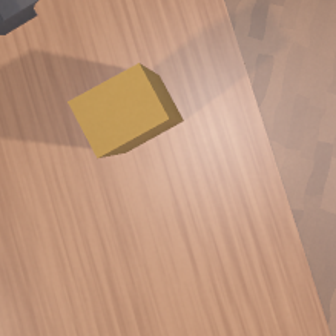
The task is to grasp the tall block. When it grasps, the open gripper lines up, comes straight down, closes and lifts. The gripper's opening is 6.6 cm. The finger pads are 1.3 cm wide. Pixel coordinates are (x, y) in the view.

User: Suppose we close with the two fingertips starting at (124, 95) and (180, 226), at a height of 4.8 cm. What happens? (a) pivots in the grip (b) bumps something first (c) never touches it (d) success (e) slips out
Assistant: b
